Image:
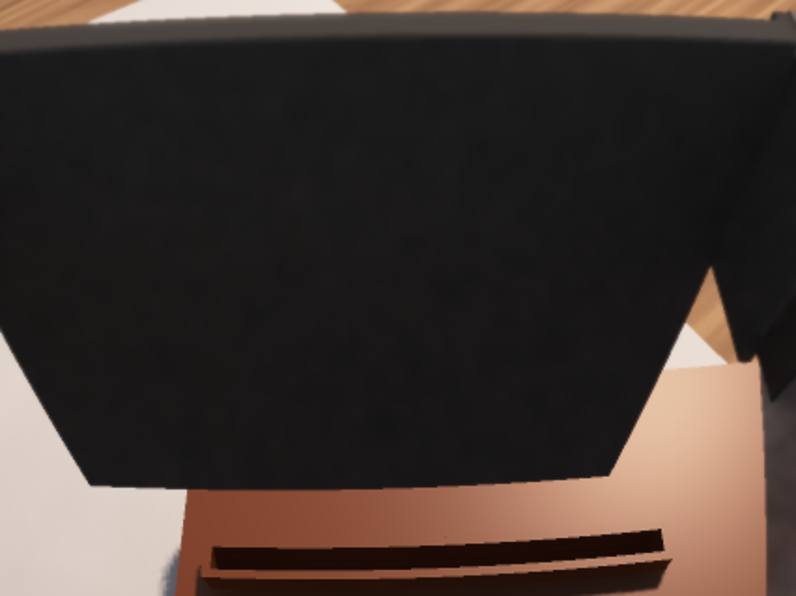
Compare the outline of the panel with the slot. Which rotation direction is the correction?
Clockwise
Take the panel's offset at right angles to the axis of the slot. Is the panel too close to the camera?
No.
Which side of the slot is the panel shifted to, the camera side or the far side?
The far side, 3.7 mm.
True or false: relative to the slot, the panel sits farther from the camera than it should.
True
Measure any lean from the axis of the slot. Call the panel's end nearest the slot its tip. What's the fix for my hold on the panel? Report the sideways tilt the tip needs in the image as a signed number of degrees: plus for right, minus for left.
4°
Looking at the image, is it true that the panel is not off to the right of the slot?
Yes
